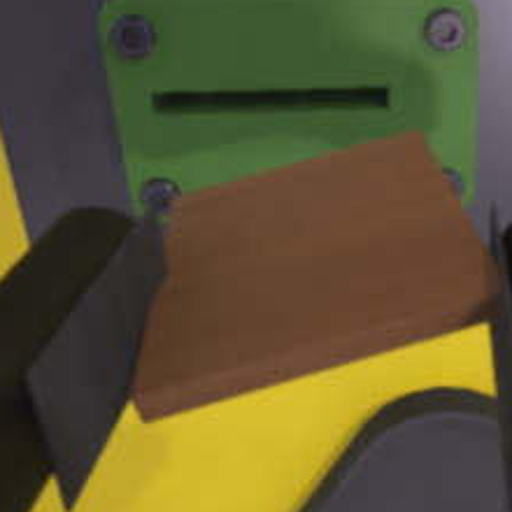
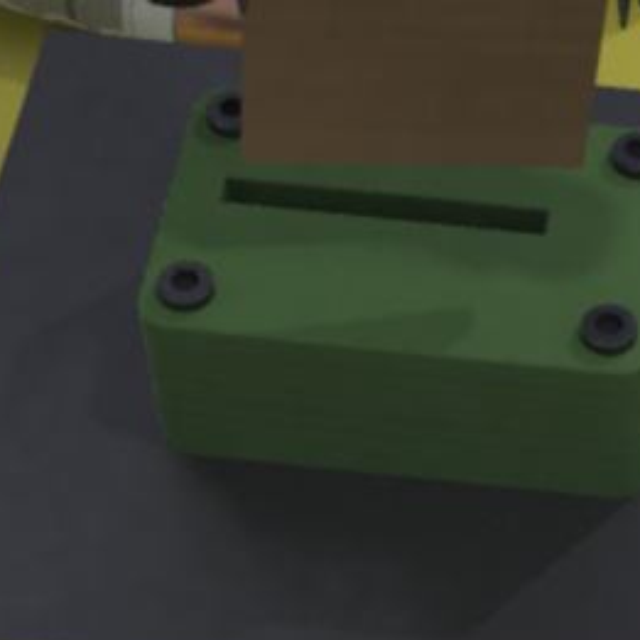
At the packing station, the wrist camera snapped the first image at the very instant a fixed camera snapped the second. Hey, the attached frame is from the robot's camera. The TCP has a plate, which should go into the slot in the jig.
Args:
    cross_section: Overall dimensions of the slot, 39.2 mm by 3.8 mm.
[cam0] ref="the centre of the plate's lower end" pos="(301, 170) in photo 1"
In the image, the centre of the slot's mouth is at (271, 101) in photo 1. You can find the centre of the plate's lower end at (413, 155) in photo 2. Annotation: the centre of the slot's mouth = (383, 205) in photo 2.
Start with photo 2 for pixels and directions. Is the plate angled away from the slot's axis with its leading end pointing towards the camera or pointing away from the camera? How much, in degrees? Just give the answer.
1 degree away

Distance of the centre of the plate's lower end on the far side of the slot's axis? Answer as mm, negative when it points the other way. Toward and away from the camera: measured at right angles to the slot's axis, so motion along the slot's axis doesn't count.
-7.3

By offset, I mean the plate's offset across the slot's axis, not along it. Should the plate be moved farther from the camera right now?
Yes

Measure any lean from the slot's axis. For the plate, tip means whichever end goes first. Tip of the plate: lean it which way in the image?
Right

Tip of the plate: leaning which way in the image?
Left

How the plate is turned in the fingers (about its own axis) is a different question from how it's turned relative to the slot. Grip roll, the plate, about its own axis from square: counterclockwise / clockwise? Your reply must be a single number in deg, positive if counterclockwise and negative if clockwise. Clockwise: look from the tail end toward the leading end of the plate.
12

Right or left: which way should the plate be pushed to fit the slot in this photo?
It should be pushed to the left.

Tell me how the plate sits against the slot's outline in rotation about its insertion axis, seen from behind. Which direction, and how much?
Counterclockwise, 12 degrees

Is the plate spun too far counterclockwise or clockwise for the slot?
Counterclockwise

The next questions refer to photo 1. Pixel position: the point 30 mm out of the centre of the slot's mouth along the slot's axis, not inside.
(250, 168)

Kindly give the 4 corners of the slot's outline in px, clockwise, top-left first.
(149, 93), (388, 87), (388, 109), (153, 115)

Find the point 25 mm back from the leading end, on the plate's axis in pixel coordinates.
(311, 242)

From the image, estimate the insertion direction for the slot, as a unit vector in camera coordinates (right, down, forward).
[-0.09, -0.46, 0.88]

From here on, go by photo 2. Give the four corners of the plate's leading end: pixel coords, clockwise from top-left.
(240, 141), (580, 148), (582, 169), (241, 163)

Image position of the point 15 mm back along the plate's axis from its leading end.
(420, 62)

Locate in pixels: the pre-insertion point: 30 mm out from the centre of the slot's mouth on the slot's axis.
(366, 21)

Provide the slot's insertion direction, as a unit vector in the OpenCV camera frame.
[-0.05, 0.57, 0.82]

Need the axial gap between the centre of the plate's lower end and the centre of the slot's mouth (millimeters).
15.9

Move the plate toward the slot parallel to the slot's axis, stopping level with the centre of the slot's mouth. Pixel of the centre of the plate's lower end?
(420, 249)

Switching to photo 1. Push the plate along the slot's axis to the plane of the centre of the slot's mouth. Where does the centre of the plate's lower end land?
(306, 136)

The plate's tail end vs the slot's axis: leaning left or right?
Right

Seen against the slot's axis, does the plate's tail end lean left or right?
Right
